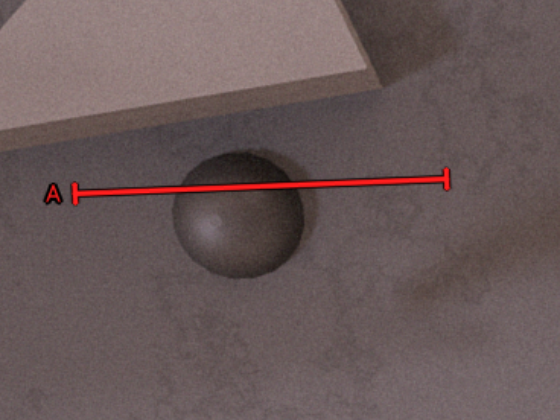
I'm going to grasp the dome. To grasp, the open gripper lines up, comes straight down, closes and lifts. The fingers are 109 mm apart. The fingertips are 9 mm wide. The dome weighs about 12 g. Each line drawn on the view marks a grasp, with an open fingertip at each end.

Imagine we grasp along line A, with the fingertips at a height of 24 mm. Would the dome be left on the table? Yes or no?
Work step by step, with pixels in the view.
Open fingertips: (75, 193) and (446, 178)
Way in: clear.
Between the pads: nothing. They close 3 mm short of it.
Answer: Yes
